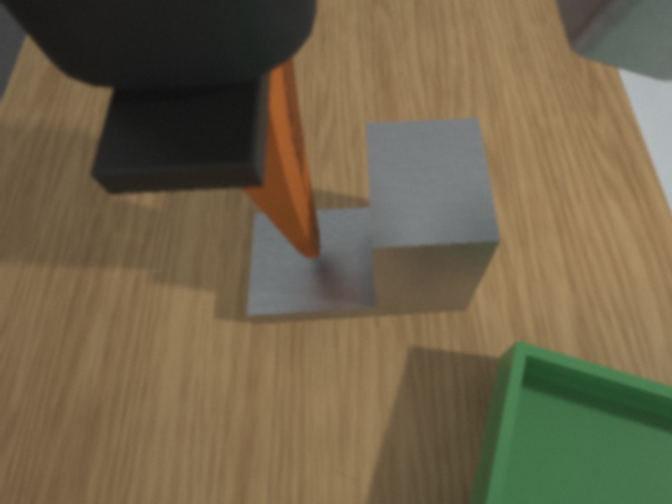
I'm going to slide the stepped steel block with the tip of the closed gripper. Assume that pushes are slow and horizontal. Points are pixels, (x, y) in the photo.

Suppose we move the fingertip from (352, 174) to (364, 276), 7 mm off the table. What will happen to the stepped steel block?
It slides, and turns counterclockwise by about 35° (seen from above).

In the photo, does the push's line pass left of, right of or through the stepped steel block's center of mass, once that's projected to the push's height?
Left of it

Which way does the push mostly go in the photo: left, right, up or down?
down
